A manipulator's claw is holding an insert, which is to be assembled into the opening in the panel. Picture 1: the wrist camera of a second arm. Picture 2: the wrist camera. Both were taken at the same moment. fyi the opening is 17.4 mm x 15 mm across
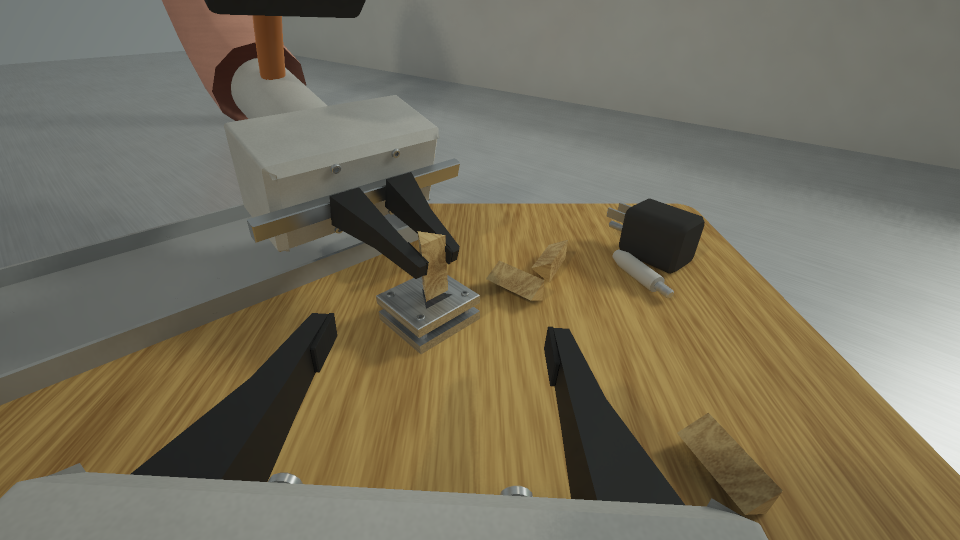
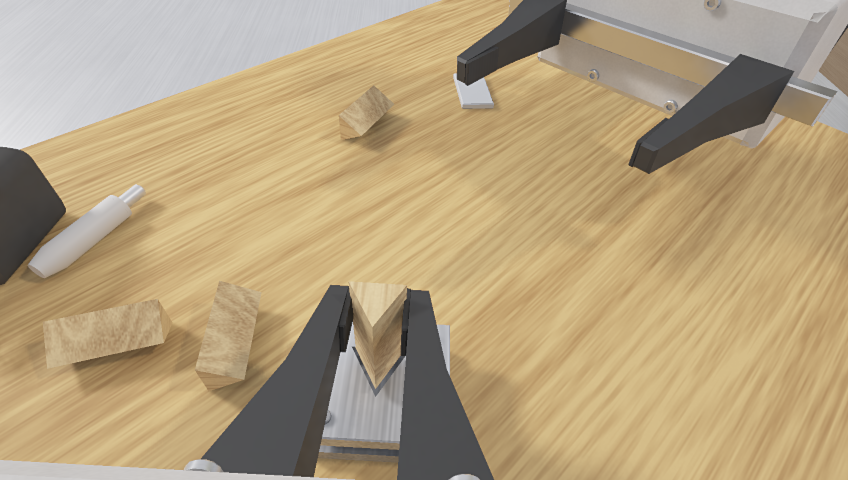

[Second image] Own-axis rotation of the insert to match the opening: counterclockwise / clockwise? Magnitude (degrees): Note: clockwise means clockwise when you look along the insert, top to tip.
0°

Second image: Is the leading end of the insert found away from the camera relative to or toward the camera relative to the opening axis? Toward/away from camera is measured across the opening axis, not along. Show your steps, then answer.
The second image: tip at (378, 361), opening at (379, 363)
The first image: tip at (432, 292), opening at (433, 297)
Let g be the gap along the axis, d the offset away from the second image's camera, and s the offset to the right in the second image
s ≈ -0.2 mm
In the second image it looks 0.5 mm out along the axis: 0.46 g + 0.89 d = 0.5
In the first image it looks 2.5 mm out along the axis: 0.8 g - 0.43 d - 0.41 s = 2.5
Solving: g = 2.6 mm, d = -0.8 mm
Answer: toward

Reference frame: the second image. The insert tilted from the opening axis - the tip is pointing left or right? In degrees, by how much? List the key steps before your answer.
Tip at (378, 361)
30 mm back along its center line: (376, 301)
If it were straight, that would be at (376, 301)
The difference has a component of 0.0 px right
At about 4.24 px/mm, that's 0.0 / 4.24 = 0.0 mm
Its top leans asin(0.0 / 30) = 0° that way
Answer: 0°
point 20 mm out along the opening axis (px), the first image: (431, 264)
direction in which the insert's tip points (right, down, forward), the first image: [0.00, 0.83, 0.56]
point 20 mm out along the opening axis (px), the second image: (377, 327)
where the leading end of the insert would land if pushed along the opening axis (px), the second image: (378, 366)
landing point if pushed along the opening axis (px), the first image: (432, 296)

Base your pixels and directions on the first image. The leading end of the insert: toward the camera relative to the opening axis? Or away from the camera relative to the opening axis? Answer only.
away
